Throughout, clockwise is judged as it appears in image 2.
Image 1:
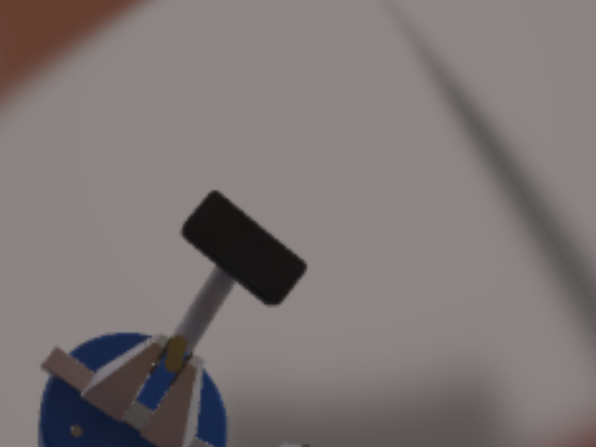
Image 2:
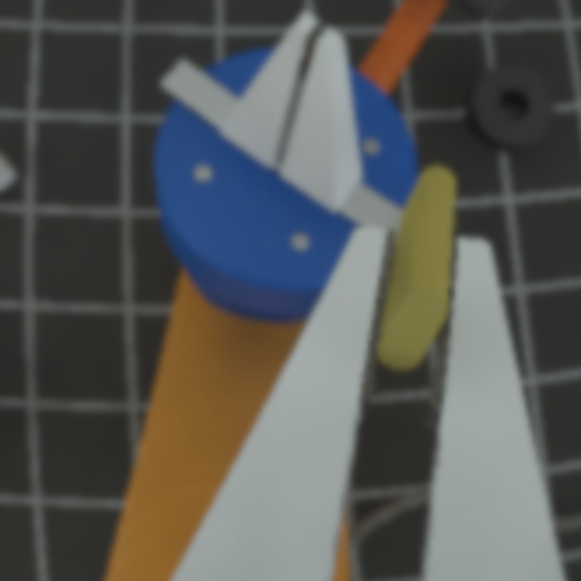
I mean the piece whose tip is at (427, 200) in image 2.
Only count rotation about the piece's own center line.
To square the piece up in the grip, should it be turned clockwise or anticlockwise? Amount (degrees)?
18 deg anticlockwise
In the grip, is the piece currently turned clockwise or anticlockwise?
clockwise
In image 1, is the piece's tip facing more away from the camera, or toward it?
toward
